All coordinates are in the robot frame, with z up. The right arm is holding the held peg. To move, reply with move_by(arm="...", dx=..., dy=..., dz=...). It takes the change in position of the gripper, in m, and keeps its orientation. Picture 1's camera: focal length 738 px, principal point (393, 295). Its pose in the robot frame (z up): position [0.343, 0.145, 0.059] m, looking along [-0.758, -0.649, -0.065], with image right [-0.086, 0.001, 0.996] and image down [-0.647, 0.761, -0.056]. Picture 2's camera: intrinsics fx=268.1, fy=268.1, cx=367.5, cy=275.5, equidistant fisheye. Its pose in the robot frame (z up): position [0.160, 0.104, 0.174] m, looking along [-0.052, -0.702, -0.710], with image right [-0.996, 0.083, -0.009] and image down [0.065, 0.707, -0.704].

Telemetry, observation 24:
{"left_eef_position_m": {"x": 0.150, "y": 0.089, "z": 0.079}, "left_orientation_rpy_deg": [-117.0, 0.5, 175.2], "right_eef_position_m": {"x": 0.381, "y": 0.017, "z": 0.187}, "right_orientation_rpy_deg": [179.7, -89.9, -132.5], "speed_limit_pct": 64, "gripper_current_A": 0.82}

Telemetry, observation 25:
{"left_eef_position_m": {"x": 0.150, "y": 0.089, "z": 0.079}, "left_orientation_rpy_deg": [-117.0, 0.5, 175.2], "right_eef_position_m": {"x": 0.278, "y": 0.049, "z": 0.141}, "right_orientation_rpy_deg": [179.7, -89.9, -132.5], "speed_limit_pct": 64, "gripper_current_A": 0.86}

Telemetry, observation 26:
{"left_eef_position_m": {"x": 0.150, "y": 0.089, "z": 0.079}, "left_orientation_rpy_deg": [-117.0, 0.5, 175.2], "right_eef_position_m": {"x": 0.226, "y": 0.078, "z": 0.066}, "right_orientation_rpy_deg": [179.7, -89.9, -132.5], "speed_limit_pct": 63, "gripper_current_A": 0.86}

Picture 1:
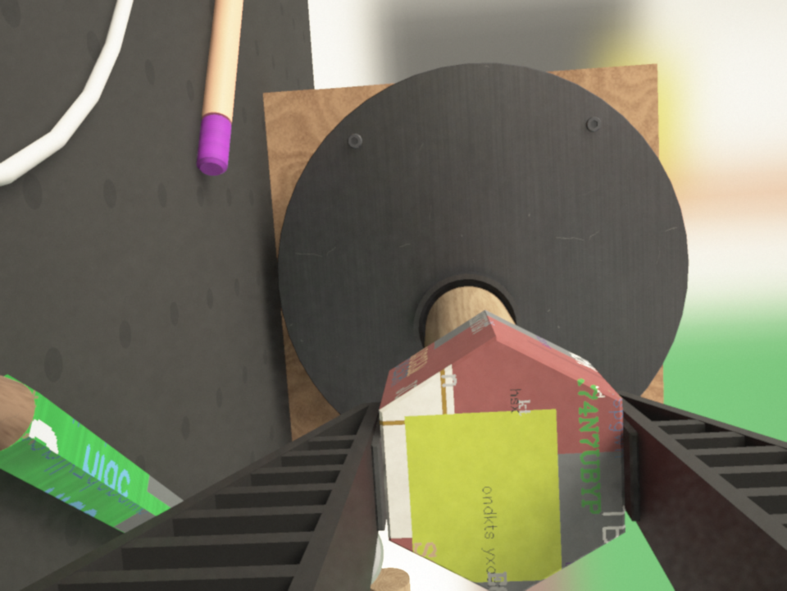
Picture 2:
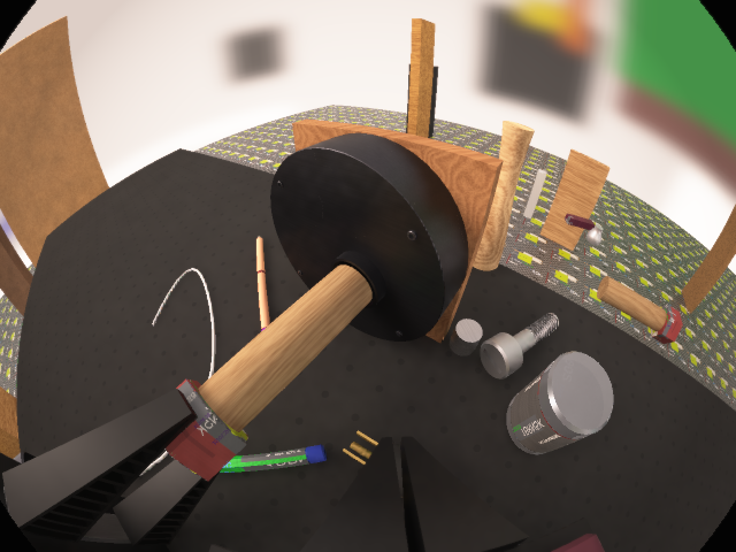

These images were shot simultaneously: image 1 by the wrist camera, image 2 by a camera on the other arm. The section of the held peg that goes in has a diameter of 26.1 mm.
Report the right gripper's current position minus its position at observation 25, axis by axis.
{"x": -0.052, "y": 0.029, "z": -0.075}
